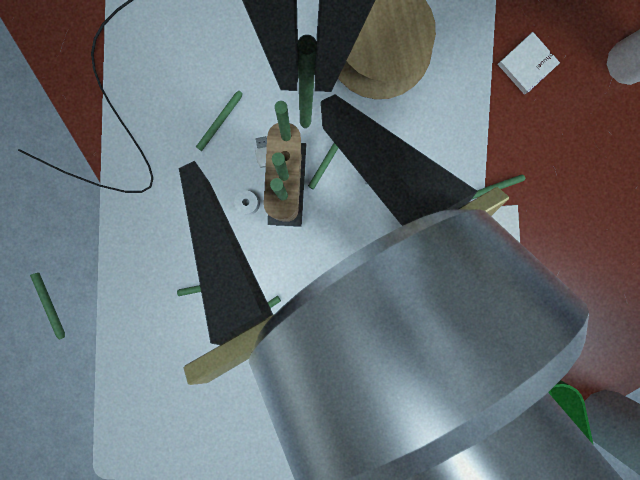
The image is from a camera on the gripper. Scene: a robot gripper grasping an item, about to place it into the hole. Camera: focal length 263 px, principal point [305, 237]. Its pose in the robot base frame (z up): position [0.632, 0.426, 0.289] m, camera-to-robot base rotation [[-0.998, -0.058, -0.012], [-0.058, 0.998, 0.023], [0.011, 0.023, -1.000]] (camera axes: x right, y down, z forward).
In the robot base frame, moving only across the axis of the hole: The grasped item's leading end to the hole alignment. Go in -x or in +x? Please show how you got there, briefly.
Move right ≈ -16.5 mm, along [-0.99, -0.15, 0.00]
Move away from the camera ≈ -12.8 mm, along [0.15, -0.99, 0.00]
x: -16.5 × -0.99 + -12.8 × 0.15 = 14.4 mm
Final answer: +x
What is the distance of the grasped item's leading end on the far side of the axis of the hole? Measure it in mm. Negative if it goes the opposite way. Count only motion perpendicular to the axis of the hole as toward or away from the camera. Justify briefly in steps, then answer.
Lower end at [305, 124], hole at [285, 155]
Gap along the axis ≈ 23.1 mm
Pushed straight in, it lands at [305, 137]
Its miss has a component of 17.1 px away from the camera
Scale that way ≈ 1.33 px/mm
Offset = 17.1 / 1.33 = 12.9 mm
Final answer: 12.9
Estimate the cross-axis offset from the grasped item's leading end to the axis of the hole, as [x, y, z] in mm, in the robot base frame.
[14.3, 15.1, 0.0]
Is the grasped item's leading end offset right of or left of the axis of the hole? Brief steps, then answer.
Lower end at [305, 124], hole at [285, 155]
Gap along the axis ≈ 23.1 mm
Pushed straight in, it lands at [305, 137]
Its miss has a component of 21.8 px right
Scale that way ≈ 1.32 px/mm
Offset = 21.8 / 1.32 = 16.5 mm
Final answer: right
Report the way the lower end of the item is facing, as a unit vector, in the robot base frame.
[0.00, 0.00, -1.00]
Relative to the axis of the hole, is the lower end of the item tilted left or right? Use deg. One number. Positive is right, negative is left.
0
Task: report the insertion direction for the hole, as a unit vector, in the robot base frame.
[0.00, 0.00, -1.00]
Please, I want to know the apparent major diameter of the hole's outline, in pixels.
10 px
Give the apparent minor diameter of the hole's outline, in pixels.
10 px
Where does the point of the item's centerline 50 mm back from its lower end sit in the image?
[306, 82]
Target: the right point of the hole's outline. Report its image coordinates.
[290, 155]
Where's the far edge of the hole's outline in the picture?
[284, 150]
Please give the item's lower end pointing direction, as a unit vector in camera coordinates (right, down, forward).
[-0.01, -0.02, 1.00]
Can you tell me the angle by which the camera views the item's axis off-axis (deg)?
22 deg
